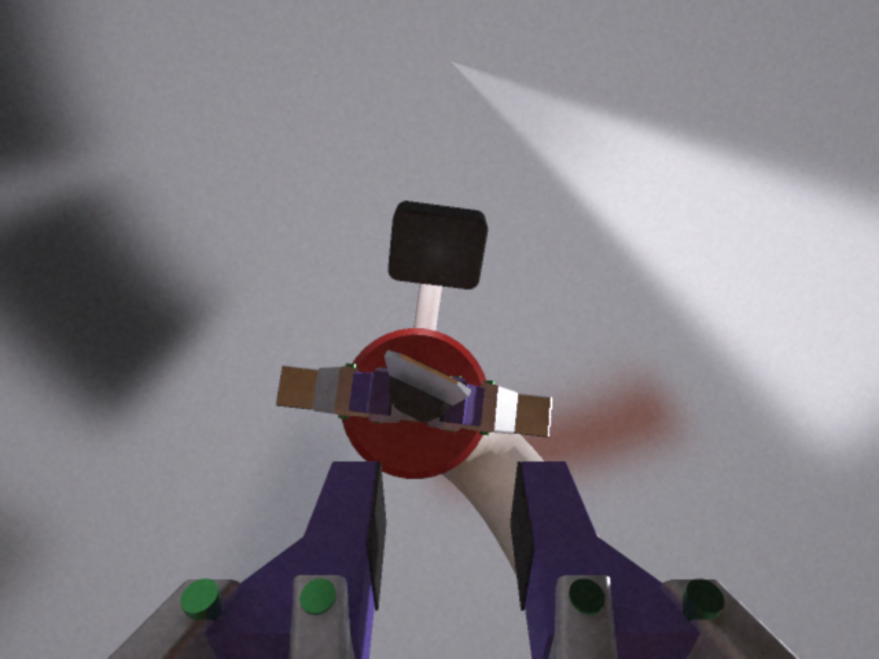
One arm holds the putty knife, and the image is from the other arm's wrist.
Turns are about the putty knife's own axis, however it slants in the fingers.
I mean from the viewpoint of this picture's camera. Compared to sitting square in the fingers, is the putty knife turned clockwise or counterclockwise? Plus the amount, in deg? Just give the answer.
18.7° clockwise

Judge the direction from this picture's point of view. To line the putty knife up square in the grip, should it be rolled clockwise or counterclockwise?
counterclockwise

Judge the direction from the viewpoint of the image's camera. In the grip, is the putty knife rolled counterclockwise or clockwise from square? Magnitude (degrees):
18.7° clockwise

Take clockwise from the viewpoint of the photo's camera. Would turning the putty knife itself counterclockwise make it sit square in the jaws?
yes
